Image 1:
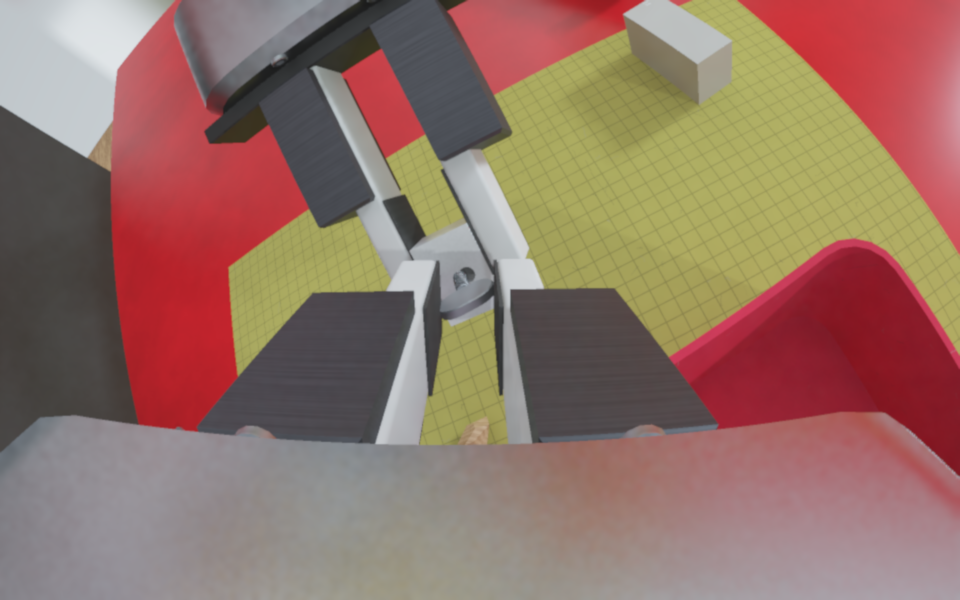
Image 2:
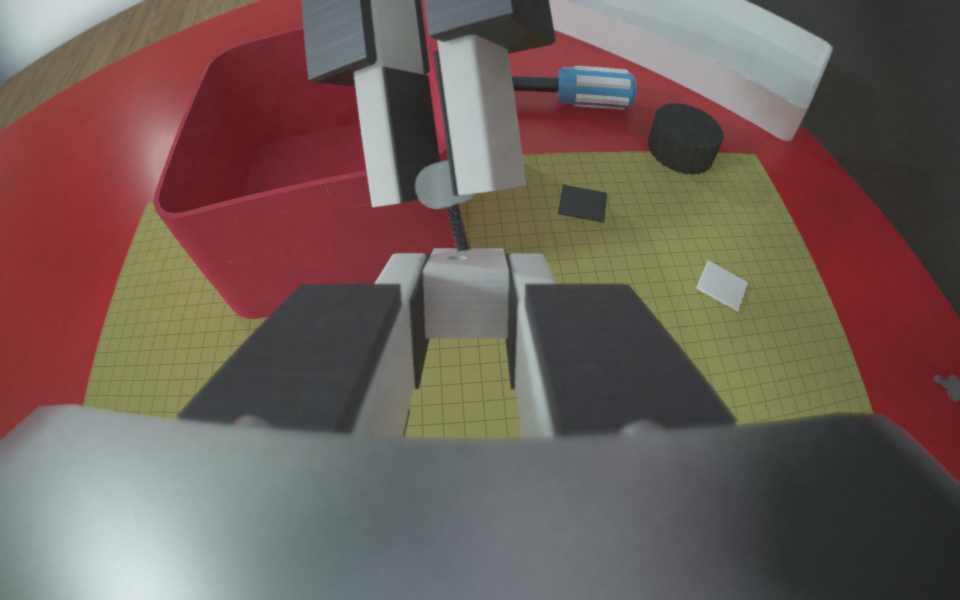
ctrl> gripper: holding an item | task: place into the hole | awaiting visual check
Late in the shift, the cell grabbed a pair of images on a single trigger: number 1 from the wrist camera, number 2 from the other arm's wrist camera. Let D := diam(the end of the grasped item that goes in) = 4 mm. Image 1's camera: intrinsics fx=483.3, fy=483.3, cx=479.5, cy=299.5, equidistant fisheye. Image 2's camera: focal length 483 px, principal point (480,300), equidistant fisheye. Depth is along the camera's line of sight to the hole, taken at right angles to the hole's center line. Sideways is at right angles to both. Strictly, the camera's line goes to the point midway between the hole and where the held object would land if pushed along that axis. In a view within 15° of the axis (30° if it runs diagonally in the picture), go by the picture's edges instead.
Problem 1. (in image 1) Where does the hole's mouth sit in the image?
(467,274)
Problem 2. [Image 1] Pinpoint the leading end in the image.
(459,277)
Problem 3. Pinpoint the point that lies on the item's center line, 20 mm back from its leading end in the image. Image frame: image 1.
(467,302)
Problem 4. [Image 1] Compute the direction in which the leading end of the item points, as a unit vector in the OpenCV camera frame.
[-0.14, -0.36, 0.92]
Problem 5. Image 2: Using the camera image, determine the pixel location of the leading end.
(464,251)
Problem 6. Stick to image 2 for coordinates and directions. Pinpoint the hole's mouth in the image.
(456,257)
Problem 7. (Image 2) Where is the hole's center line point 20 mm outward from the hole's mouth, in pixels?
(456,176)
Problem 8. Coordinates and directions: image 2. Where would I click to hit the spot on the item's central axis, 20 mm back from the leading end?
(443,172)
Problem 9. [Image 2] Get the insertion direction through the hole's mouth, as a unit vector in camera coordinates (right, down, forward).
[0.00, 0.96, 0.29]
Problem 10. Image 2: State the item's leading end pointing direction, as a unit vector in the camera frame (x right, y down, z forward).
[0.24, 0.96, 0.16]
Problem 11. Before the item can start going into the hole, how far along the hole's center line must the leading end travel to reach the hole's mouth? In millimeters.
1.7 mm
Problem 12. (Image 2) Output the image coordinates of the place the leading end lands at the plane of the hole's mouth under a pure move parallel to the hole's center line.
(464,258)
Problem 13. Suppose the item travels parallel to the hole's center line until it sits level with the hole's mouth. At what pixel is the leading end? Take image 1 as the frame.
(460,275)
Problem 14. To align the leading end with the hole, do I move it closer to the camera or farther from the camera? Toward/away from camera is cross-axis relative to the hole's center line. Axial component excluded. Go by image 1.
closer
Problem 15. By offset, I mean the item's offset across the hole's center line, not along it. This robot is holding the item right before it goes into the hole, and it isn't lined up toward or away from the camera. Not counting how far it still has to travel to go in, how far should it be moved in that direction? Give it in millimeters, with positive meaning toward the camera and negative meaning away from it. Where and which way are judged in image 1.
+1.1 mm
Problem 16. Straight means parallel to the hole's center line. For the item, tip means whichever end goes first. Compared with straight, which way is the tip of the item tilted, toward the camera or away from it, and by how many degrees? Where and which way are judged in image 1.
Away from the camera, 7.4°
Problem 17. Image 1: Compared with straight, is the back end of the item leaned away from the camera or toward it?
Toward the camera
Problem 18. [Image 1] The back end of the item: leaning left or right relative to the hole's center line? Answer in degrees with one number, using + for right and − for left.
14.1
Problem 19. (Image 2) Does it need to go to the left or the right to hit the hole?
left
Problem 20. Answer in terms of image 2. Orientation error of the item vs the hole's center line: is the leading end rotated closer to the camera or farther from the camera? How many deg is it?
closer, 7.9°
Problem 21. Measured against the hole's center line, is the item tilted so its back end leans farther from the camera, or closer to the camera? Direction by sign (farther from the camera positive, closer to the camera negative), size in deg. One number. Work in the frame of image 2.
7.9
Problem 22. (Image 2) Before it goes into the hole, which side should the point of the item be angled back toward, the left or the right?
It should be angled back toward the left.
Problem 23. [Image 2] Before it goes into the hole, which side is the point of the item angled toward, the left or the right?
It's angled toward the right.
